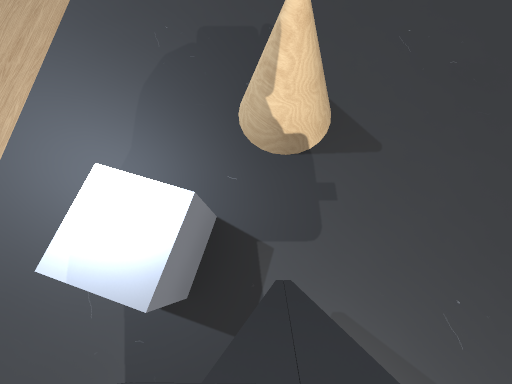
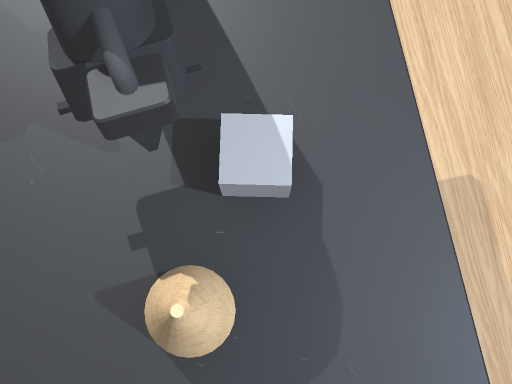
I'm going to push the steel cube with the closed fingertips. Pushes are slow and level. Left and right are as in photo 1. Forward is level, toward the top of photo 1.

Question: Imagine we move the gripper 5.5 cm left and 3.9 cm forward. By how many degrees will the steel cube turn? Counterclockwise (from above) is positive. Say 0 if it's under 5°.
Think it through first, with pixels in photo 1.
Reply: The push goes from (283, 285) to (176, 207).
In photo 1, it goes mostly left.
The center of mass is at (146, 237). Projected to the push's height, it's at (128, 233).
The push's line passes above the center of mass.
Pushing left, above the center of mass, turns it counterclockwise.
Answer: 14
